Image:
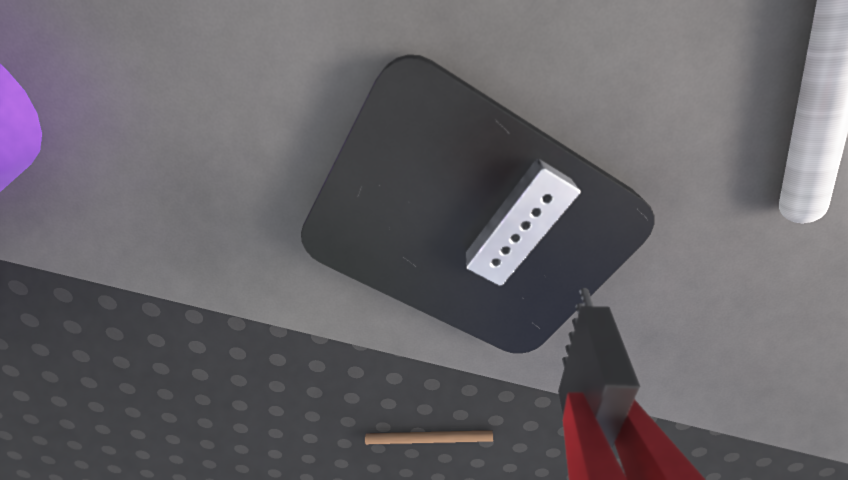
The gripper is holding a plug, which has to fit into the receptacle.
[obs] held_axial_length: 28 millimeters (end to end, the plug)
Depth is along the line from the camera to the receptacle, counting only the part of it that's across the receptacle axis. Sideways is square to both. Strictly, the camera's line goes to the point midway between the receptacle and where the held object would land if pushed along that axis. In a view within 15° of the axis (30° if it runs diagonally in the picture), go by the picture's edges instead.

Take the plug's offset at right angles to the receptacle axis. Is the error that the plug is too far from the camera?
Yes
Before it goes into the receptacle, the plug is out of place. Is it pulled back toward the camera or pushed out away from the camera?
Pushed out
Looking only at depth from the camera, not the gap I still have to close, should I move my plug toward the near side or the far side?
Toward the near side.
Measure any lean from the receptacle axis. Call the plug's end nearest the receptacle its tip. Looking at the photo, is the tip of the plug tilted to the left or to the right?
To the right.
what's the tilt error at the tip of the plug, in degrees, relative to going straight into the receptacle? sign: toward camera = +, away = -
+5°
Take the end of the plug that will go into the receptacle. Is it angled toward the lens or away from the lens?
Toward the lens
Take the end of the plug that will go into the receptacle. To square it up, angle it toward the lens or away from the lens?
Away from the lens
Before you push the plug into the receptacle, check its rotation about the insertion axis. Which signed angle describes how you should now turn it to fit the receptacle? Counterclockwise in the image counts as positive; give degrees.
-32°
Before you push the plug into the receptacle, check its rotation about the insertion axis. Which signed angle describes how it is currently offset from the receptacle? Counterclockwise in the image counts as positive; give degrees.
+32°
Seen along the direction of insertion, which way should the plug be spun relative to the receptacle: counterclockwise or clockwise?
It should be spun clockwise.
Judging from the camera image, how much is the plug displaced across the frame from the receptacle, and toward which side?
4.5 mm toward the right
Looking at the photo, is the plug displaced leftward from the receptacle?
No
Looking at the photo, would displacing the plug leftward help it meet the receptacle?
Yes
